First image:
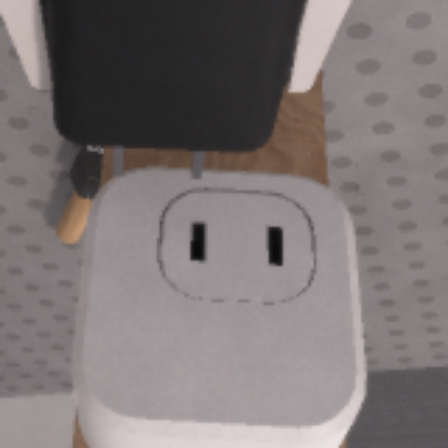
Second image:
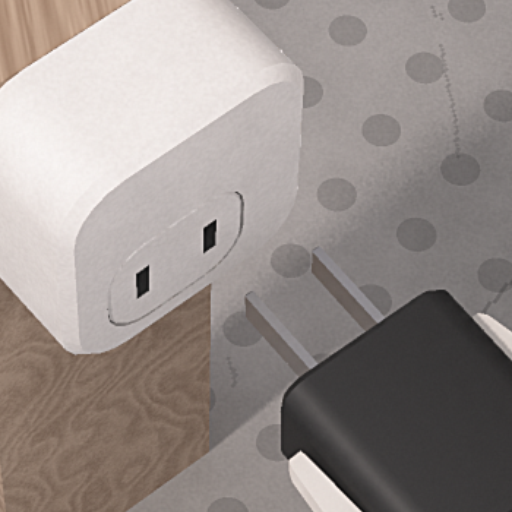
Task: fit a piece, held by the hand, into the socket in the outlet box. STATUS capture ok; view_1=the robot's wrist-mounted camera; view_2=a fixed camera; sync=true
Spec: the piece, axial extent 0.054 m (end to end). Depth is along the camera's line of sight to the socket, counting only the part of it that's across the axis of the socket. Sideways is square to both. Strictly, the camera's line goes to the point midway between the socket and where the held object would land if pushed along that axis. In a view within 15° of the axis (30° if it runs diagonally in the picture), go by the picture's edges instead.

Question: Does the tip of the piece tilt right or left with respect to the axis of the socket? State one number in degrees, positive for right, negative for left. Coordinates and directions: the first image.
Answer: -2.1
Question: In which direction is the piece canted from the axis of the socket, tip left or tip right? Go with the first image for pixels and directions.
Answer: left
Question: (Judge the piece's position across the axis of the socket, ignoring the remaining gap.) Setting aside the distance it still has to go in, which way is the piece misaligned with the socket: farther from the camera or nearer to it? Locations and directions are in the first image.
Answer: Farther
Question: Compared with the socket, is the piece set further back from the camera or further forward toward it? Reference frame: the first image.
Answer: Further back
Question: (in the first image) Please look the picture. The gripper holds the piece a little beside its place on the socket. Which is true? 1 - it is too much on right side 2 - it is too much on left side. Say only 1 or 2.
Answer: 2
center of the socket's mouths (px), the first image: (236, 243)
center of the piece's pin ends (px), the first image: (157, 162)
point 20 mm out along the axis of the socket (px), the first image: (248, 178)
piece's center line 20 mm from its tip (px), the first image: (164, 88)
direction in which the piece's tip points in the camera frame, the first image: [-0.06, 0.59, 0.81]
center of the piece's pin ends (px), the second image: (281, 280)
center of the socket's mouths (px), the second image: (176, 259)
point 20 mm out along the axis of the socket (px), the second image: (262, 350)
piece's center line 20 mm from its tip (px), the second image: (363, 371)
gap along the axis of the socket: 8.0 mm
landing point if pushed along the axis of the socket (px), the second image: (247, 245)
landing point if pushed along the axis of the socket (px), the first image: (156, 188)
